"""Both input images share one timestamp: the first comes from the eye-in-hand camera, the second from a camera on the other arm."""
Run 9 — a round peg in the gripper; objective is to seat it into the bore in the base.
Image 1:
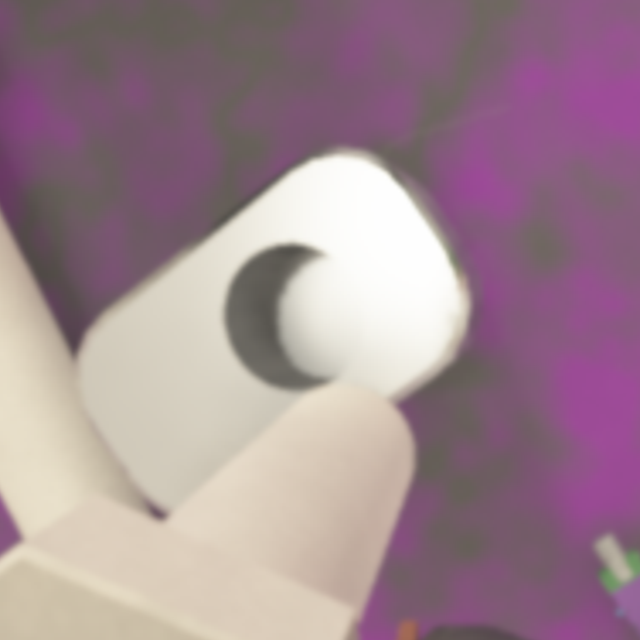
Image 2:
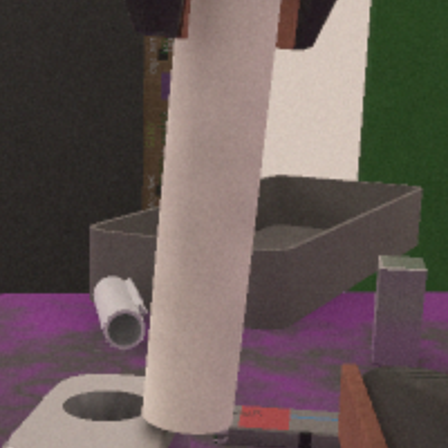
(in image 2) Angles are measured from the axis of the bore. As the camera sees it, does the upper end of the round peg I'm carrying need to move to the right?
No
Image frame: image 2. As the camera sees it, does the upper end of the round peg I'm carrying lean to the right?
Yes
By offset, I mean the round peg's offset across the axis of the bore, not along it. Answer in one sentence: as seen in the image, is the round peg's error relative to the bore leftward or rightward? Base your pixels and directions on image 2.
Its error is rightward.
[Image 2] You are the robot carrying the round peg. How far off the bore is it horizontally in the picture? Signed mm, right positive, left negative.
+17.4 mm
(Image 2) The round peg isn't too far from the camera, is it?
No, it isn't.
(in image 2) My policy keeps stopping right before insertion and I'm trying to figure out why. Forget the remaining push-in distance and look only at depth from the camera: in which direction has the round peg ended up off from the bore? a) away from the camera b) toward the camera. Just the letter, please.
b
